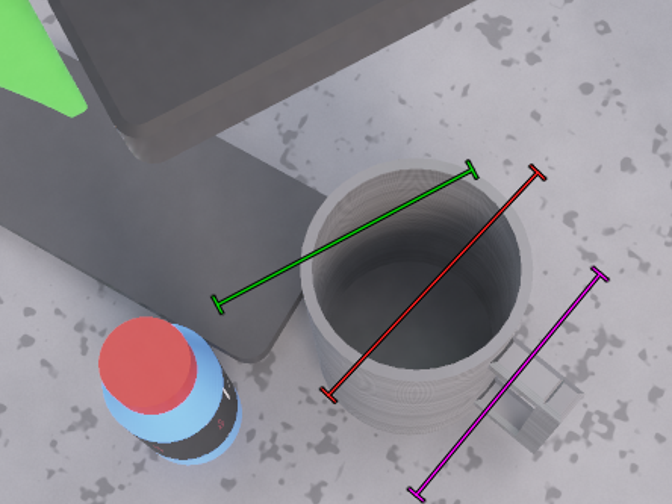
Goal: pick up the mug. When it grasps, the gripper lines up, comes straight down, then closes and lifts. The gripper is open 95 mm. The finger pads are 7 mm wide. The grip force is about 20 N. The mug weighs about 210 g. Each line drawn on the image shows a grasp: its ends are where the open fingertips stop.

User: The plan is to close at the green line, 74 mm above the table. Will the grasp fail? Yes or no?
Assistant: Yes
